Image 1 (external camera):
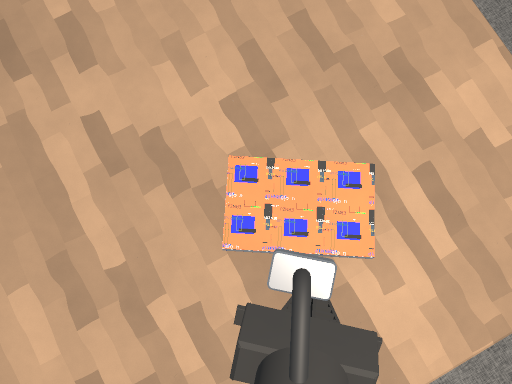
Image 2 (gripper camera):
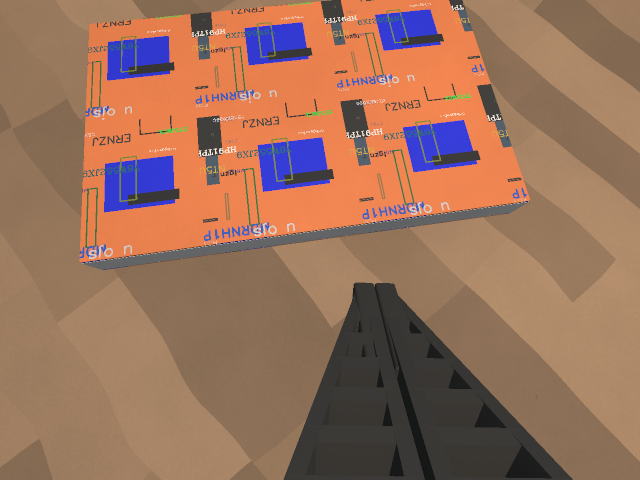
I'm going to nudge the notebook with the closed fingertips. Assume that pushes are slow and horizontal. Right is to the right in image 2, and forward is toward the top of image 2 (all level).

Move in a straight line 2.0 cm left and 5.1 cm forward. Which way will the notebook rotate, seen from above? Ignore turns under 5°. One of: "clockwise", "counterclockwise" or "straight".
straight
